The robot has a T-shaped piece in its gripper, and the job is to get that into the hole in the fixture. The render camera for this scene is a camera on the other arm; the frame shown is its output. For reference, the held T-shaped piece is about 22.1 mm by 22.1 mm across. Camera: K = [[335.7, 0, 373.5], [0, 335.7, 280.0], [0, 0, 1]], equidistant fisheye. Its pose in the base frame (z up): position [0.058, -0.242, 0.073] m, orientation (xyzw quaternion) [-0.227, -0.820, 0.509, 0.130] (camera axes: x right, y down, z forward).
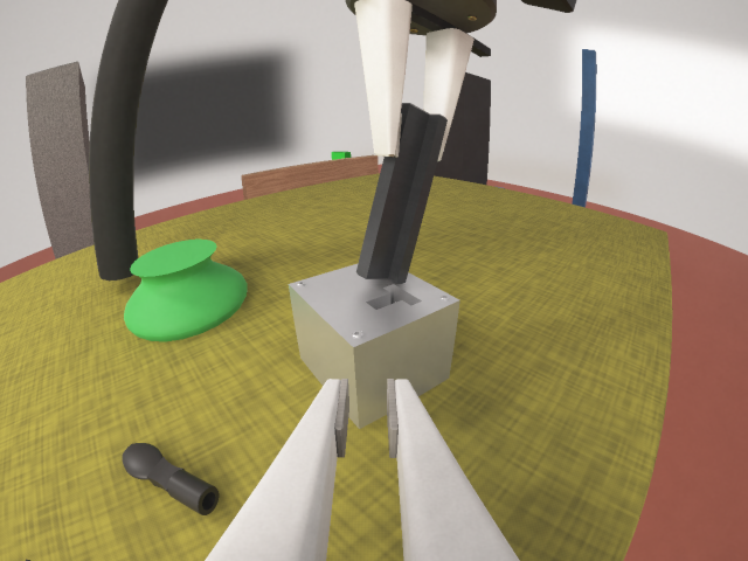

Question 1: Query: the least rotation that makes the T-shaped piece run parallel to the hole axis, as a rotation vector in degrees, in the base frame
[-3, 19, 0]
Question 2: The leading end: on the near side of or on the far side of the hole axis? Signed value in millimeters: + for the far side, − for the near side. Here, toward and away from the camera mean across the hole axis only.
17.0
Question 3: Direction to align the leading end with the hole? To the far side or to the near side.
near side
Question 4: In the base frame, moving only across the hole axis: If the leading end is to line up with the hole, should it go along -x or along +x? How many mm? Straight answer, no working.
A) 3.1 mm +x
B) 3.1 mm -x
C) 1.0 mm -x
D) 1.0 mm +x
A
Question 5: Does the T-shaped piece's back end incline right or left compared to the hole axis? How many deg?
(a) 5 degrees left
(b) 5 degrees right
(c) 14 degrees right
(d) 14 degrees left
c
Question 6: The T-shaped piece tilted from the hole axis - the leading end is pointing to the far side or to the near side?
near side
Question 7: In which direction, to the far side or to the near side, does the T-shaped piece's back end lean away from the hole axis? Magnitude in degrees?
12 degrees to the far side
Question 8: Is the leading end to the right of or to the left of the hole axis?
left
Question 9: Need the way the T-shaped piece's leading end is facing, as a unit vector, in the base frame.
[0.32, 0.04, -0.95]
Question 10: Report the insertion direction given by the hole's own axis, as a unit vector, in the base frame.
[0.00, 0.00, -1.00]
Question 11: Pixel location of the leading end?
[376, 277]
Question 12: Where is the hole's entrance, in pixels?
[389, 298]
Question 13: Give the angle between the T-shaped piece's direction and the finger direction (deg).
11
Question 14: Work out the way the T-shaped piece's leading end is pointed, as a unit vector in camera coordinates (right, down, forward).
[-0.24, 0.94, 0.25]
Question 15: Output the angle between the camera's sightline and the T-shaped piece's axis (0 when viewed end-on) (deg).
76
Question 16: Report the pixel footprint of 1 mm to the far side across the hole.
1.0
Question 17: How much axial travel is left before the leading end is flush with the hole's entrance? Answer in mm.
3.4 mm
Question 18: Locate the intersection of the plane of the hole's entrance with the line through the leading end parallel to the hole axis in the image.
[376, 283]
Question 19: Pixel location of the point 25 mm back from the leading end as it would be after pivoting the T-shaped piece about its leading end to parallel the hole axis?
[375, 232]
